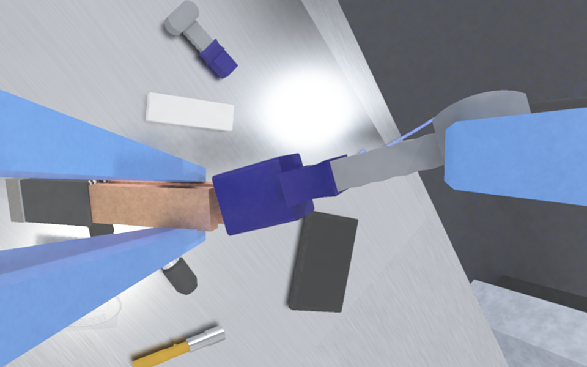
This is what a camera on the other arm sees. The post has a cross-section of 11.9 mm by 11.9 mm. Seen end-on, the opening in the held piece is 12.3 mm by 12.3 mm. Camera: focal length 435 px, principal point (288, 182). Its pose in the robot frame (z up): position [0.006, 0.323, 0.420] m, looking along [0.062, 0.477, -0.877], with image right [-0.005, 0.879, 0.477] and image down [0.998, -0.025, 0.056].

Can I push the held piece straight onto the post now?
No. Tilt the held piece's tail end 15° toward the bottom of the picture and 3° to the far side, pivoting on its leading end. Turn it 3° counterclockwise, as seen from its tail end. Move the held piece 1.4 mm toward the bottom of the picture. Then slide it straight on.

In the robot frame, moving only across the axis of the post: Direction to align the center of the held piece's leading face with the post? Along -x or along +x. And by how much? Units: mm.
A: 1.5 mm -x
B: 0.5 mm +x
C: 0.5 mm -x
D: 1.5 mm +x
D

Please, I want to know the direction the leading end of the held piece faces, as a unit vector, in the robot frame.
[0.26, -0.62, -0.74]

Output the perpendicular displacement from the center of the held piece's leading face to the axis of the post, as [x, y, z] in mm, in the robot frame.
[1.5, 0.2, -0.2]
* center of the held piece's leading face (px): (233, 201)
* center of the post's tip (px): (220, 206)
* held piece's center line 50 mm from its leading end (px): (411, 155)
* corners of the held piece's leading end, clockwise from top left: (210, 176), (239, 170), (254, 223), (227, 237)
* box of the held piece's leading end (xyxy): [210, 170, 254, 237]
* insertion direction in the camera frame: [-0.94, -0.03, 0.35]
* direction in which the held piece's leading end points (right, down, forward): [-0.90, 0.24, 0.37]
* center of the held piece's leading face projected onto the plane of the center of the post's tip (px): (219, 201)
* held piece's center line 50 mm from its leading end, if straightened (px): (418, 210)
